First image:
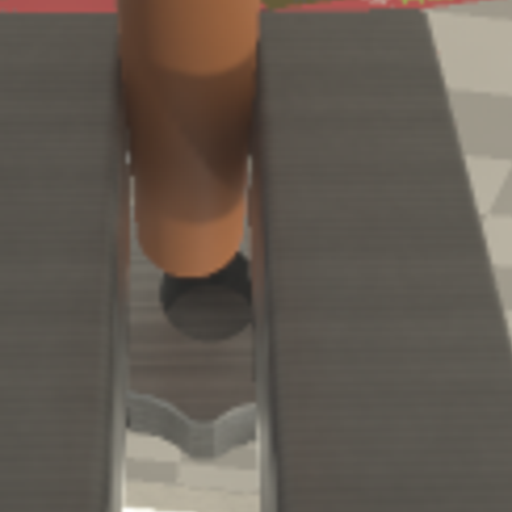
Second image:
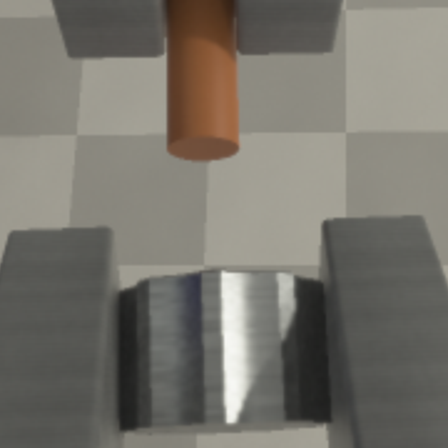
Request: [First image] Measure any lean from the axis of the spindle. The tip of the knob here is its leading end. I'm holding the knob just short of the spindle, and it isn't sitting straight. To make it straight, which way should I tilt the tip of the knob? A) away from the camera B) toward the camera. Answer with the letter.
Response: A
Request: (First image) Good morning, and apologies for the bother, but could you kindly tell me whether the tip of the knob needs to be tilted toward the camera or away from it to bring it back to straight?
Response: Away
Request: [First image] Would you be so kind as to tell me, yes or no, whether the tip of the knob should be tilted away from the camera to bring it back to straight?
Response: Yes
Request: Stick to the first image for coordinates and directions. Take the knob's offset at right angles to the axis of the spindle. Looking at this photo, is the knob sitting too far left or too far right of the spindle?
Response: It's sitting too far right.
